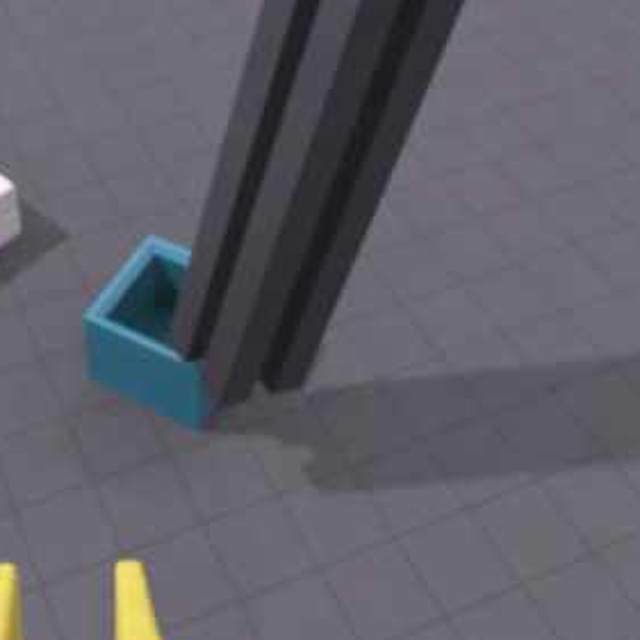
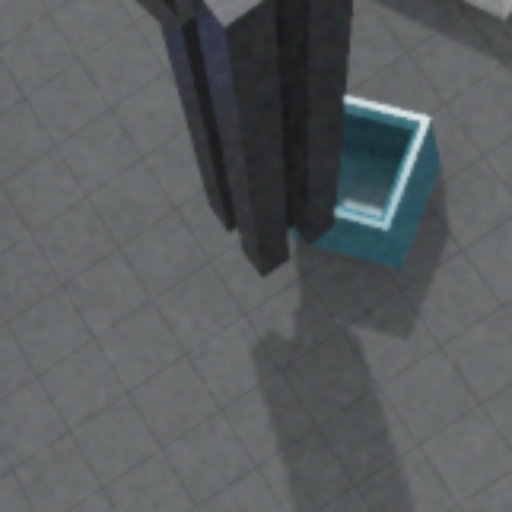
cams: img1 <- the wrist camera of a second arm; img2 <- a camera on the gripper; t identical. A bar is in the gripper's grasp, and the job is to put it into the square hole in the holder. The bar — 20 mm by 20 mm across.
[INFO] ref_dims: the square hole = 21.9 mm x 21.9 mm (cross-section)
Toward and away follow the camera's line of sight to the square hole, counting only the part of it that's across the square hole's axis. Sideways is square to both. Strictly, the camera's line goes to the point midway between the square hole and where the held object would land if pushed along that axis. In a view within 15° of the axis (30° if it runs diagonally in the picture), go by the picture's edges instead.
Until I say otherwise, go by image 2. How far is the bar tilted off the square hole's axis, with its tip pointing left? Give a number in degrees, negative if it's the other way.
+8
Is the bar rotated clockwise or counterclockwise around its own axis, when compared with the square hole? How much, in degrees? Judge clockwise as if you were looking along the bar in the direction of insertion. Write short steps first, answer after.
Across its tip, its midline runs from (236, 242) to (308, 191)
Matched to the square hole, that would run from (256, 258) to (287, 175)
So it's rolled about 33° clockwise
Answer: clockwise, 33 degrees
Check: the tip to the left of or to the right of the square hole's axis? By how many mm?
left, 21.6 mm
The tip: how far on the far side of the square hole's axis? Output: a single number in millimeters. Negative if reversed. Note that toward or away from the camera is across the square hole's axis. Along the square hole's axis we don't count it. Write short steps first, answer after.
Image 2: tip at (272, 216), square hole at (351, 157)
Image 1: tip at (233, 362), square hole at (173, 298)
Let g be the gap along the axis, d the offset away from image 2's camera, and s the offset to the right in image 2
s ≈ -21.6 mm
In image 2 it looks -5.6 mm out along the axis: 0.5 g + 0.86 d + 0.07 s = -5.6
In image 1 it looks -12.3 mm out along the axis: 0.64 g - 0.21 d + 0.74 s = -12.3
Solving: g = 3.5 mm, d = -6.8 mm
Answer: -6.8
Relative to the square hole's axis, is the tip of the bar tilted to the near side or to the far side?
far side
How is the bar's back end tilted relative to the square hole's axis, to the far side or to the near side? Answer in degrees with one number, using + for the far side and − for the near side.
-13
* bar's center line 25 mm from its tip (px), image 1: (267, 265)
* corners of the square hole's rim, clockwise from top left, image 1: (154, 248), (241, 284), (194, 354), (104, 312)
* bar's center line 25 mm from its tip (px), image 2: (268, 180)
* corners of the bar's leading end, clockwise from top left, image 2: (209, 206), (281, 155), (334, 226), (262, 278)
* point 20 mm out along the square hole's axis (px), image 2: (334, 111)
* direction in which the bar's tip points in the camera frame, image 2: [-0.04, 0.01, 1.00]
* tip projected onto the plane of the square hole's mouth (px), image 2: (275, 223)
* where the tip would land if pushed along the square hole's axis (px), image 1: (232, 372)
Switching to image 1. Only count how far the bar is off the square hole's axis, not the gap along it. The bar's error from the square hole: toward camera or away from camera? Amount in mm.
Toward camera, 18.3 mm.
